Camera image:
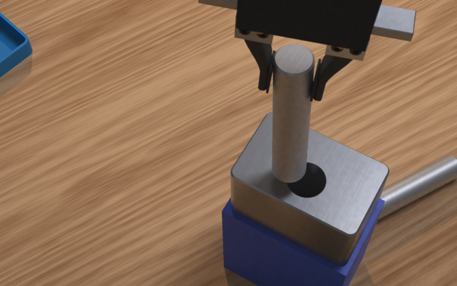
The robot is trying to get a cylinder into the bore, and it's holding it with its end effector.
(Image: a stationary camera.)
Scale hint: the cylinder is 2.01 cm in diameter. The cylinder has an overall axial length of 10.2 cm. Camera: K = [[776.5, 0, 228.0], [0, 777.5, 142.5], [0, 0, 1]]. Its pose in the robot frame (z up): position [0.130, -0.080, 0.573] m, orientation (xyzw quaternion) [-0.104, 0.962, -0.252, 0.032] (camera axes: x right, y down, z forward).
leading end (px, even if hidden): (288, 168)
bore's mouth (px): (306, 179)
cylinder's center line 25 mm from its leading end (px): (290, 145)
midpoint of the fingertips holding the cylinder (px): (290, 87)
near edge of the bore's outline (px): (303, 197)
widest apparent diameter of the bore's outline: 40 px
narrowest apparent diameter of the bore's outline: 35 px
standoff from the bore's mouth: 11.5 mm
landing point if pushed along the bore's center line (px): (287, 177)
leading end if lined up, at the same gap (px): (307, 171)
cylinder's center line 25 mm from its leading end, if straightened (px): (291, 148)
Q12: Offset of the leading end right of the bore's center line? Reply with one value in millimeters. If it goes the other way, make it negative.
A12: -11.2
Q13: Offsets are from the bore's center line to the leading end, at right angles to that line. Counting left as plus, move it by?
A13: -11.2 mm
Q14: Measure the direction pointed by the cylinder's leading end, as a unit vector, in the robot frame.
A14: [-0.05, 0.05, -1.00]
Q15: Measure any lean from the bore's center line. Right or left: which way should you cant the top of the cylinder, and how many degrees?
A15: Right, 3 degrees
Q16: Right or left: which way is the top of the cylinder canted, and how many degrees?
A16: Left, 3 degrees
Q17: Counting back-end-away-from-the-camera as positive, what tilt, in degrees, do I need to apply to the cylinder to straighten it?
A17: -3 degrees
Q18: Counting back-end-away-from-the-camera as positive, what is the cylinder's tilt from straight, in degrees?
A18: 3 degrees
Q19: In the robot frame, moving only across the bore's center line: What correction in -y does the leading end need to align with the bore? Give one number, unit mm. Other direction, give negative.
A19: 0.9
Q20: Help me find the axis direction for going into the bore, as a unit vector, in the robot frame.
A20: [0.00, 0.00, -1.00]
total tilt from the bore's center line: 4°
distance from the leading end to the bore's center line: 11.2 mm
